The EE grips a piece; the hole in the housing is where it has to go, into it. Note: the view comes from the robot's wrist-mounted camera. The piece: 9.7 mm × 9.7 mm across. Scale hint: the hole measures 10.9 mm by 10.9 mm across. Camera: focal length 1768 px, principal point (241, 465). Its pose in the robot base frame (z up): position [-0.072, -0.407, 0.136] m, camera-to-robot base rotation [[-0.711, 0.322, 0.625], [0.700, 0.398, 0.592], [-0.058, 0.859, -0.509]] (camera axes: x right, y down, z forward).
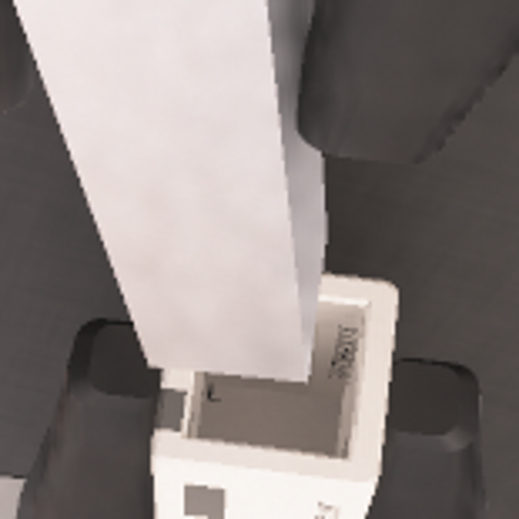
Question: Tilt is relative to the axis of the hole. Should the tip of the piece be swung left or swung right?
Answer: It should be swung left.
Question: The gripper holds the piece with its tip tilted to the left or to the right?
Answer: The tip is tilted to the right.
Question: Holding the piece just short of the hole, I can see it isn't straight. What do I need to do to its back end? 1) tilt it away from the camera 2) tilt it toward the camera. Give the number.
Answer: 1
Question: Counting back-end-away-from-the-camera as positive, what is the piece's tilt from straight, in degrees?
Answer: -2.3 degrees
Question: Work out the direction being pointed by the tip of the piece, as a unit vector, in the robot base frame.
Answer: [0.64, 0.73, -0.26]
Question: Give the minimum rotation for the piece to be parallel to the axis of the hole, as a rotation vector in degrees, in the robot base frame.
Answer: [1, -2, -5]
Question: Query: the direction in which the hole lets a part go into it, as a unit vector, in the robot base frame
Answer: [0.71, 0.66, -0.23]
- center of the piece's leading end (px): (238, 299)
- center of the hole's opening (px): (277, 368)
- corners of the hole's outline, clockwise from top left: (207, 284), (366, 304), (349, 456), (185, 434)
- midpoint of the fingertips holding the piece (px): (166, 81)
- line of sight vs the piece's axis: 21.4°
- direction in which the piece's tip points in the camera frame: [0.07, 0.27, 0.96]
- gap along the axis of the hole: 10.8 mm
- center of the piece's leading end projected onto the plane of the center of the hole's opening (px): (234, 362)
